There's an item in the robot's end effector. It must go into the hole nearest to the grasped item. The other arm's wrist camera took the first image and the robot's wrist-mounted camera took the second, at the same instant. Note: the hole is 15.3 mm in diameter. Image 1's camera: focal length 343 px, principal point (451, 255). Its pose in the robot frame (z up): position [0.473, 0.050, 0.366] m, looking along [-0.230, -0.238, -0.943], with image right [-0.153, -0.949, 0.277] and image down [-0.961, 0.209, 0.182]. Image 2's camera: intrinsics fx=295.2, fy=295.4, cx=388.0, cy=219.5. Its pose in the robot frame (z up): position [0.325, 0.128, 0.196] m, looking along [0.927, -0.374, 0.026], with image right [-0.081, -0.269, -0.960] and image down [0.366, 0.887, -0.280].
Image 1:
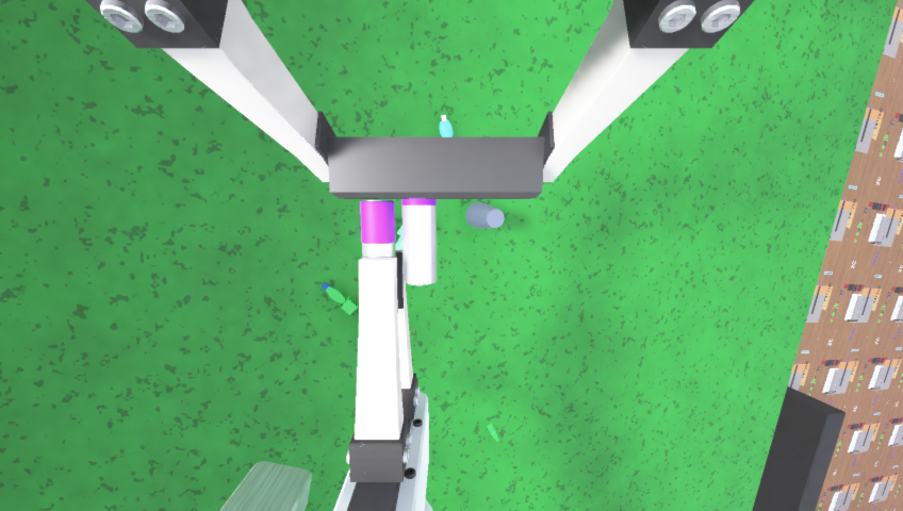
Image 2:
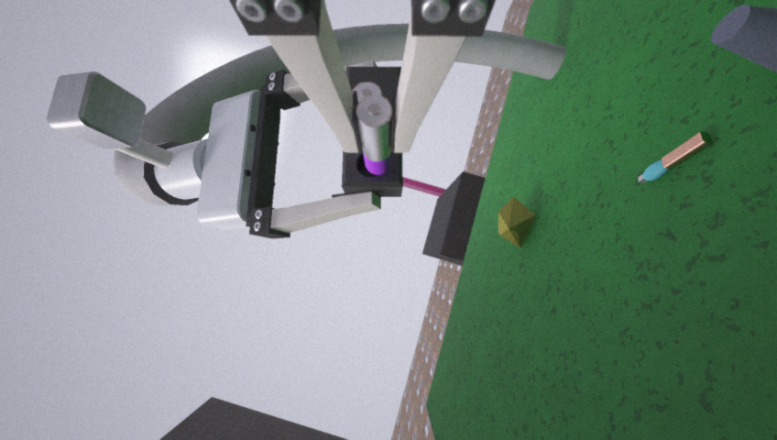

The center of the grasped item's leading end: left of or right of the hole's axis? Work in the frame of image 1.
right

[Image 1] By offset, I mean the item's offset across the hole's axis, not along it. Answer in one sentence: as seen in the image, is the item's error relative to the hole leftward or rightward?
Its error is rightward.

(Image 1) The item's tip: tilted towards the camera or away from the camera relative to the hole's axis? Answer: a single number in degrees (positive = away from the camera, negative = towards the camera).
0

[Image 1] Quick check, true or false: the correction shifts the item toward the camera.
True

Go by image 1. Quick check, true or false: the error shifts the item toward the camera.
False

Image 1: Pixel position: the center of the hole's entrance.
(374, 198)

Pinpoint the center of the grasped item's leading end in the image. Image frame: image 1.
(377, 200)

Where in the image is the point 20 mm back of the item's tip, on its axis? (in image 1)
(378, 247)

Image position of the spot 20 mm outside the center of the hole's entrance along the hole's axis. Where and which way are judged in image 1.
(376, 246)

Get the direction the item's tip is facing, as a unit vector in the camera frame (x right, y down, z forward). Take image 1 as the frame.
[0.00, -0.99, -0.15]

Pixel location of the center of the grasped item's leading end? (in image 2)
(378, 162)

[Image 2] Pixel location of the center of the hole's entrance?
(370, 163)

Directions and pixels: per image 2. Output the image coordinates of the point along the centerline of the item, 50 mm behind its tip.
(374, 110)

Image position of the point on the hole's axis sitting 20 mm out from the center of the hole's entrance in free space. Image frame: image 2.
(368, 147)

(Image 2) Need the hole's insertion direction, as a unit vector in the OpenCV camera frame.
[0.00, 0.22, 0.98]

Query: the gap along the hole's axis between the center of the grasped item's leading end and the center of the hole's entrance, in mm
0.8 mm

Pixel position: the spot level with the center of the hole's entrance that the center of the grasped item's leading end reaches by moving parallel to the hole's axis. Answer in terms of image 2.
(378, 163)

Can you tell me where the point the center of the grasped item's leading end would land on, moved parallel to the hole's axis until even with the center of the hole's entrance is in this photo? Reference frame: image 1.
(377, 199)

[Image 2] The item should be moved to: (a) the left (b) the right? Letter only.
a

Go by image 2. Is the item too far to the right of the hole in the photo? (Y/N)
Y
